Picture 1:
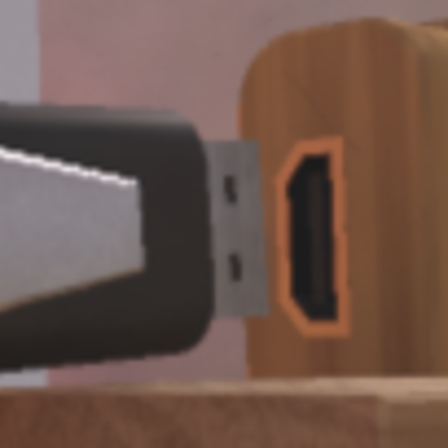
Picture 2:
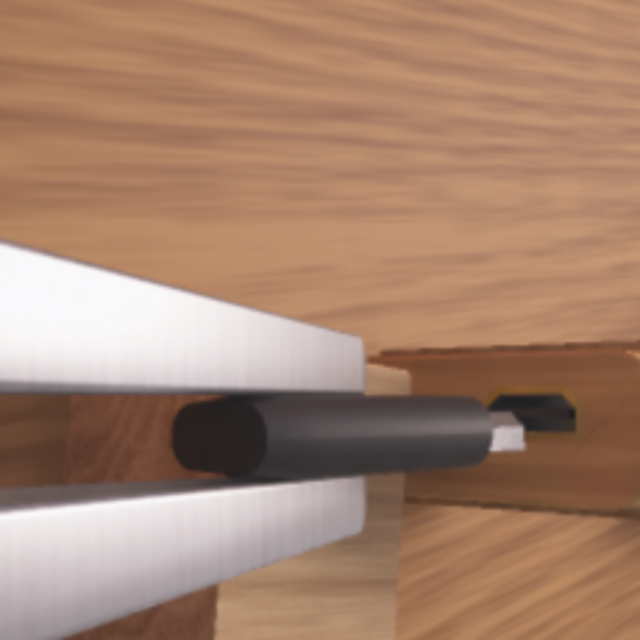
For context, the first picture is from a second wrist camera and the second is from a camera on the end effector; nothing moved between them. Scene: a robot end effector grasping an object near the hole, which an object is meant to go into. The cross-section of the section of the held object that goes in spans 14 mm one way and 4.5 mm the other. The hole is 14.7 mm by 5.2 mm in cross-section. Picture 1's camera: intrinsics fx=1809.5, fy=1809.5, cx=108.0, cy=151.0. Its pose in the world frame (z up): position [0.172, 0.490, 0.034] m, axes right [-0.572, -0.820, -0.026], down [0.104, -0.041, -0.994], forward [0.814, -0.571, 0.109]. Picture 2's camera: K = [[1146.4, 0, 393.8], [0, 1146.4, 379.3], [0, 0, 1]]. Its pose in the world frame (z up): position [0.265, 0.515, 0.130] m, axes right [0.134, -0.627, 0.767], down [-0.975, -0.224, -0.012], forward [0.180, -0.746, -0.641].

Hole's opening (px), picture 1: (311, 238)
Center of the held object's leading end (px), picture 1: (244, 229)
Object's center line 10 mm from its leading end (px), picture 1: (163, 231)
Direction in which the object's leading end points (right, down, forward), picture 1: [0.68, 0.01, 0.73]
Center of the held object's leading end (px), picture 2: (480, 429)
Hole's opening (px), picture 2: (530, 413)
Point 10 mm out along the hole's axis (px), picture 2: (487, 411)
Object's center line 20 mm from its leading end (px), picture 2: (372, 433)
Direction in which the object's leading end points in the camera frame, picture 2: [0.68, 0.01, 0.73]
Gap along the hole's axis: 11.8 mm
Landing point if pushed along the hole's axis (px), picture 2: (531, 430)
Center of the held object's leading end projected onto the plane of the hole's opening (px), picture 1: (333, 233)

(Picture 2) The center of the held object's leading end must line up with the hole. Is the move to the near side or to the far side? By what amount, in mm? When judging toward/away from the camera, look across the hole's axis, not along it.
0.3 mm to the far side

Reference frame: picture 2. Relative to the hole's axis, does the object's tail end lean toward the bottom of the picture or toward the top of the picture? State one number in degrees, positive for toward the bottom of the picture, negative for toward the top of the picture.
2

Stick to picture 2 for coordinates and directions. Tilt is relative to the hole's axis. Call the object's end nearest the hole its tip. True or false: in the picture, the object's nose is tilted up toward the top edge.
True

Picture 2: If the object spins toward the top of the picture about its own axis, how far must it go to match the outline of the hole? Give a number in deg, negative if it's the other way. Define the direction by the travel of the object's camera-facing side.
0

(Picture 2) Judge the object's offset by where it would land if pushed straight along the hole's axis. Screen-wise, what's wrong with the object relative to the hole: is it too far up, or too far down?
It's too far down on the screen.

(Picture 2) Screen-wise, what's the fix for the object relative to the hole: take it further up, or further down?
Take it further up on the screen.

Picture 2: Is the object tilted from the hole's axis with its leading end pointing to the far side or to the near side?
Near side

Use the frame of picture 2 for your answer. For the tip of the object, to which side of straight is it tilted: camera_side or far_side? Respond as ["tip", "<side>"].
["tip", "camera_side"]

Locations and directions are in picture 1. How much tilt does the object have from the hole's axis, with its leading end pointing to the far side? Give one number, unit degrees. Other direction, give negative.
2
